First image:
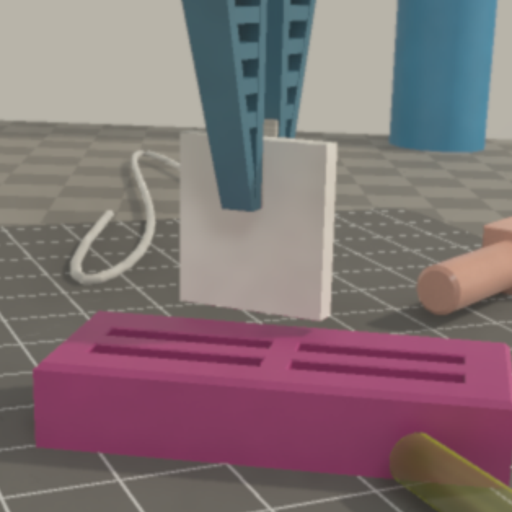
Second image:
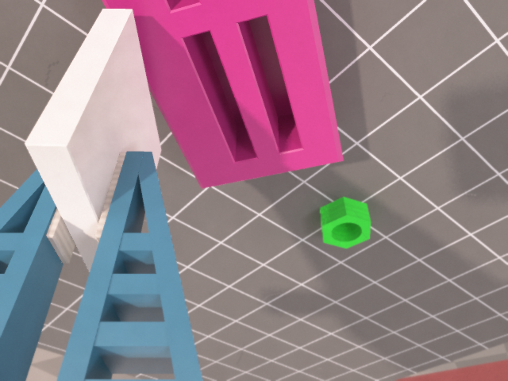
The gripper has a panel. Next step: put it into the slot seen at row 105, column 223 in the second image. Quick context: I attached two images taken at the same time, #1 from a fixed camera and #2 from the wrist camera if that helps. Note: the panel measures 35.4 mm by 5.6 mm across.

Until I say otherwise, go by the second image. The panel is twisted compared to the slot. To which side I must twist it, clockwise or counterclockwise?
Counterclockwise

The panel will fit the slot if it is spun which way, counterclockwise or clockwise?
counterclockwise

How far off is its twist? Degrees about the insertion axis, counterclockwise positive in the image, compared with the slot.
-16

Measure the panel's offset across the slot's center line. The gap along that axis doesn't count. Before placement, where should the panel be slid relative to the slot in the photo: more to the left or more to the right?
It should be slid more to the right.

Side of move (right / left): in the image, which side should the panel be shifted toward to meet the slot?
Right

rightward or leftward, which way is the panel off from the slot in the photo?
leftward

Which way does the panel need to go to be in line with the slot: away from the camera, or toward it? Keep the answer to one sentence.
It needs to go away from the camera.
